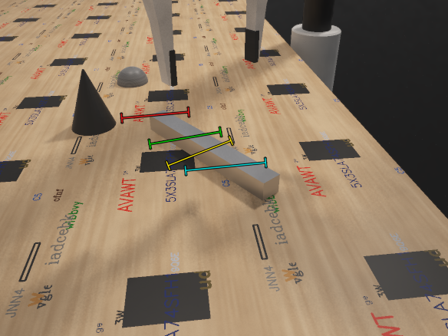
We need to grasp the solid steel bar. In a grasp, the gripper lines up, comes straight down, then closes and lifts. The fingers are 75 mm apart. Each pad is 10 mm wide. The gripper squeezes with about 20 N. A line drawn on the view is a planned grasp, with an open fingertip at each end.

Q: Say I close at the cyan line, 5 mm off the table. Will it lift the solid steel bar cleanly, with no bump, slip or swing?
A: No
